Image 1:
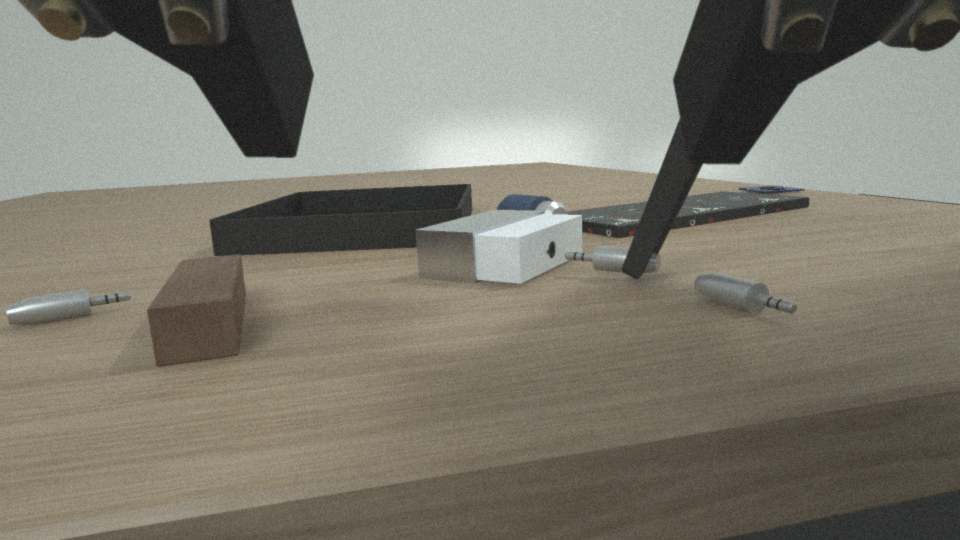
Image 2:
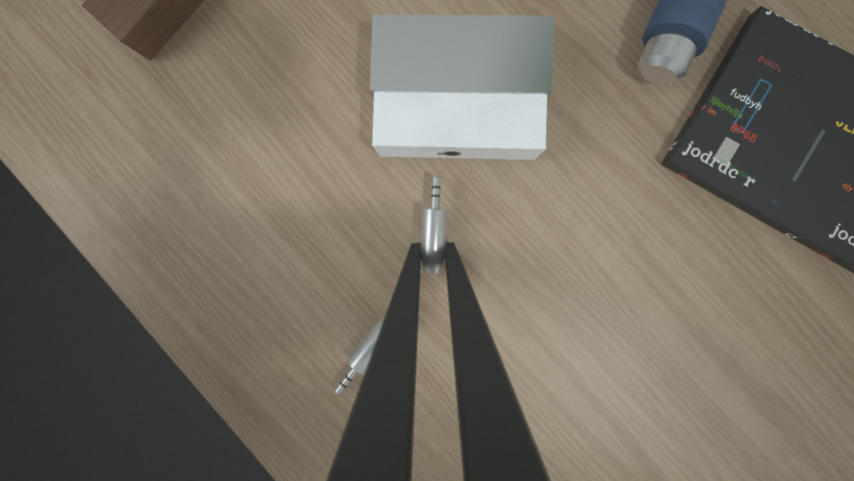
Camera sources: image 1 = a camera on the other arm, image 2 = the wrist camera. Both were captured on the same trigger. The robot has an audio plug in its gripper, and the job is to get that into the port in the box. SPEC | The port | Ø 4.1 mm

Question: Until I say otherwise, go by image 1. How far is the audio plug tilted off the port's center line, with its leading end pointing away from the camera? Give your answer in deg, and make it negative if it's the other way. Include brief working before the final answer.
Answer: If it were straight, the audio plug would be seen about 67° from end-on
It's seen about 66° from end-on
Its back end leans 67 - 66 = 1° nearer to the camera, so its leading end points further from the camera
Answer: 1
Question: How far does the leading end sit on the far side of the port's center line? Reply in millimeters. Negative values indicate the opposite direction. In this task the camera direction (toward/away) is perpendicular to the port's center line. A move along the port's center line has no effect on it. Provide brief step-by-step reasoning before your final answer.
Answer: Image 1: leading end at [565, 255], port at [552, 249]
Image 2: leading end at [436, 176], port at [451, 153]
Let g be the gap along the axis, d the offset away from image 1's camera, and s the offset downward in image 1
s ≈ 2.1 mm
In image 1 it looks 6.0 mm out along the axis: 0.91 g + 0.41 d = 6.0
In image 2 it looks -5.8 mm across the axis (right is positive): 0.98 d - 0.22 s = -5.8
Solving: g = 9.0 mm, d = -5.4 mm
Answer: -5.4
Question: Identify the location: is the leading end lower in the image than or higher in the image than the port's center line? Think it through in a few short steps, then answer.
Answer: Leading end at [565, 255], port at [552, 249]
Gap along the axis ≈ 9.1 mm
Pushed straight in, it lands at [546, 254]
Its miss has a component of 4.9 px toward the bottom of the picture
Scale that way ≈ 2.3 px/mm
Offset = 4.9 / 2.3 = 2.1 mm
Answer: lower
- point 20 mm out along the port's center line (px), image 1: [595, 252]
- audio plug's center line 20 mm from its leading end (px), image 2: [434, 225]
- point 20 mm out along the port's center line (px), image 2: [450, 203]
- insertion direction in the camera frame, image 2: [0.03, -1.00, 0.02]
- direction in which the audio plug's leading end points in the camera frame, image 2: [0.05, -1.00, 0.00]
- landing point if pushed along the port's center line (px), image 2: [437, 153]
